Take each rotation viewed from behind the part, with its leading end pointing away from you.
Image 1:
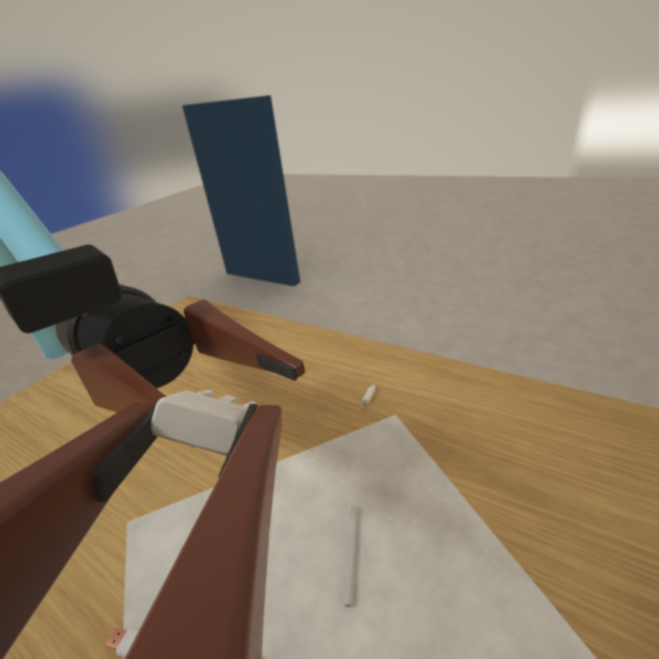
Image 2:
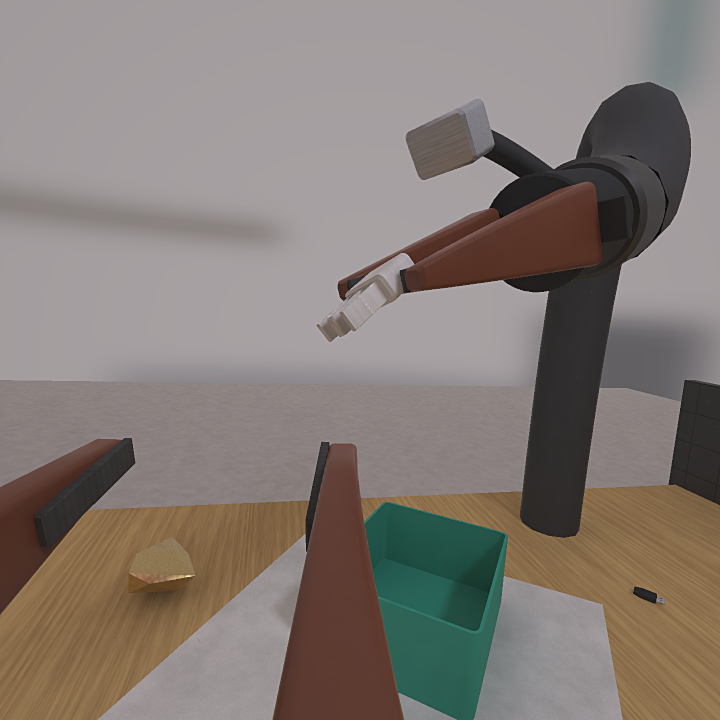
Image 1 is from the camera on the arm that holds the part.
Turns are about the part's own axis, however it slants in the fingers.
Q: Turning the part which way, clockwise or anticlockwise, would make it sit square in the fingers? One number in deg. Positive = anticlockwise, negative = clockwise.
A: 14
